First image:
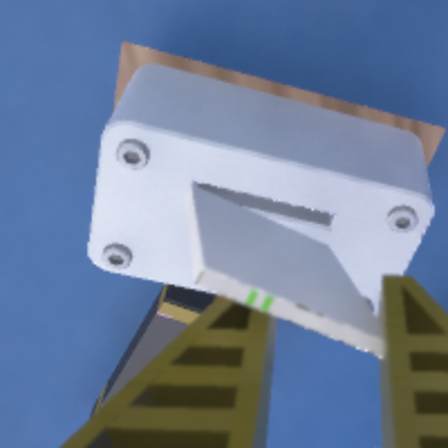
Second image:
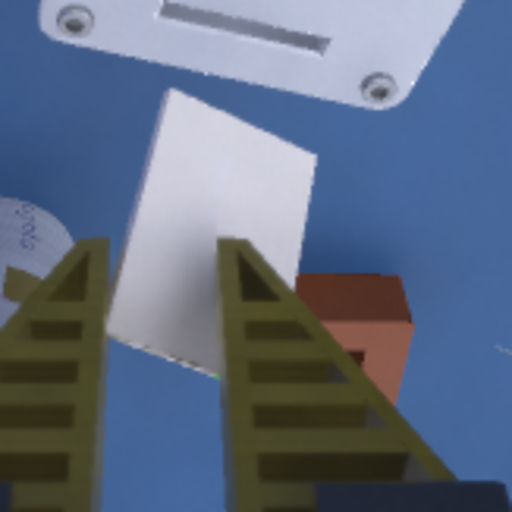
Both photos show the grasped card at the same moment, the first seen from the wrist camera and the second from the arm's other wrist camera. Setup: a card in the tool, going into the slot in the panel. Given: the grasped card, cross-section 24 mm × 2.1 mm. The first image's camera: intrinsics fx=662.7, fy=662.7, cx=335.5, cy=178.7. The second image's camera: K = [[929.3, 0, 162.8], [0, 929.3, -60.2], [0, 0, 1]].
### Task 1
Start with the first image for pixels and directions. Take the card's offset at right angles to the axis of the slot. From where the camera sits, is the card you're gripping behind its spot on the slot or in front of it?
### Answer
In front
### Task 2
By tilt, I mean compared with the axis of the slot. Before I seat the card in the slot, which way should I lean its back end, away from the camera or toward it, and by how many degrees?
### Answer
Away from the camera, by 22.1 degrees.
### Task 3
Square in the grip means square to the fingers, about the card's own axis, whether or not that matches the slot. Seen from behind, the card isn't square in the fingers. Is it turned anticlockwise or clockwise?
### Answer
clockwise
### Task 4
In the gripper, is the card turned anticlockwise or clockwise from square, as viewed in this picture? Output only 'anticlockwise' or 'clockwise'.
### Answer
clockwise
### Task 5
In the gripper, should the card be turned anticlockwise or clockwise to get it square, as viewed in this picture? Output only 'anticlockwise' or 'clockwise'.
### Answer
anticlockwise
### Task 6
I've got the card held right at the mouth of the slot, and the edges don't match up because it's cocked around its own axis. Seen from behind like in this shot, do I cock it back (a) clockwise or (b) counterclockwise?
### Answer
b
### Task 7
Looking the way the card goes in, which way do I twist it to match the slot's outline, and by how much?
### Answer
Counterclockwise, 14.8°
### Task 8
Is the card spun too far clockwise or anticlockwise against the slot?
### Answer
clockwise
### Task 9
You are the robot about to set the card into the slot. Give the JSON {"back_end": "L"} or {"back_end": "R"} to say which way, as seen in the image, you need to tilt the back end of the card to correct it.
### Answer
{"back_end": "L"}
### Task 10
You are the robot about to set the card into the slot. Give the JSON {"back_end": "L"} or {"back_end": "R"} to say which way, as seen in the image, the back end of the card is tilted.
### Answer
{"back_end": "R"}
